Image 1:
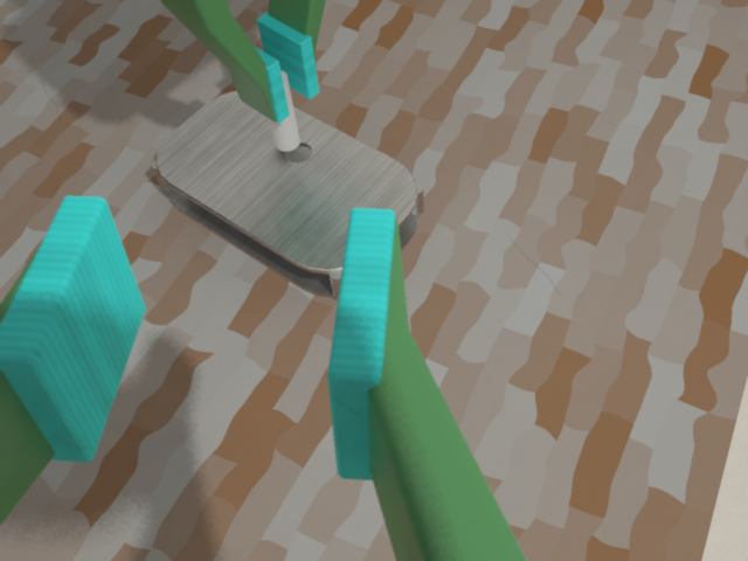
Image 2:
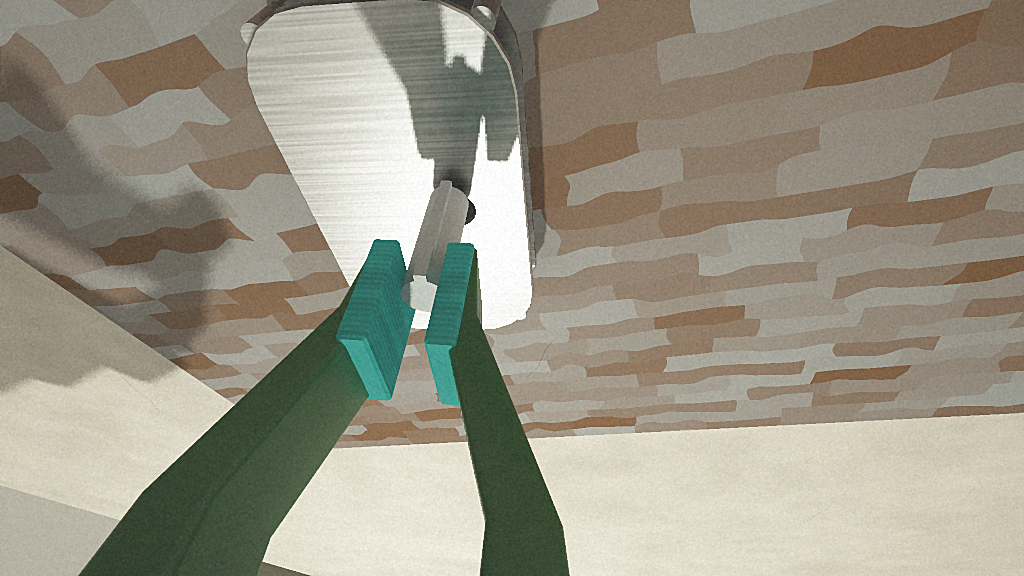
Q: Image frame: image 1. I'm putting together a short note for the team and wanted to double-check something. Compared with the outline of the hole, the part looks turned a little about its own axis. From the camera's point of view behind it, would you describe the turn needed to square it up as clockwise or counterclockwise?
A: Counterclockwise

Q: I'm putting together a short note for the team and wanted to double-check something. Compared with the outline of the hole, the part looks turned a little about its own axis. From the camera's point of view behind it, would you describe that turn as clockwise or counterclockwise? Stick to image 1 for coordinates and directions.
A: Clockwise

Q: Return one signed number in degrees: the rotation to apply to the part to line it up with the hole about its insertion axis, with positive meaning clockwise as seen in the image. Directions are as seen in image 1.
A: -4

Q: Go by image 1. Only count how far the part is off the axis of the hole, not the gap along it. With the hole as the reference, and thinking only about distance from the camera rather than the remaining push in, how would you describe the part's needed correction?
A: Closer to the camera

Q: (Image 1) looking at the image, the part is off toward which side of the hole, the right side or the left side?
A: the left side

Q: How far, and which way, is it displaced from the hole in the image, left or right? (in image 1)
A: 3.3 mm left

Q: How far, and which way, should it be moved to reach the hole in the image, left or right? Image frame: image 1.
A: 3.3 mm right
